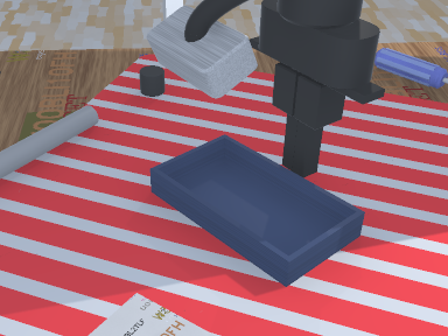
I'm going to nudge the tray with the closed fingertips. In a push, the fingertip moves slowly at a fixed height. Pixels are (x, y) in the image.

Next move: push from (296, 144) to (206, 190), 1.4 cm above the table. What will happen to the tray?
It slides, and turns counterclockwise by about 35° (seen from above).
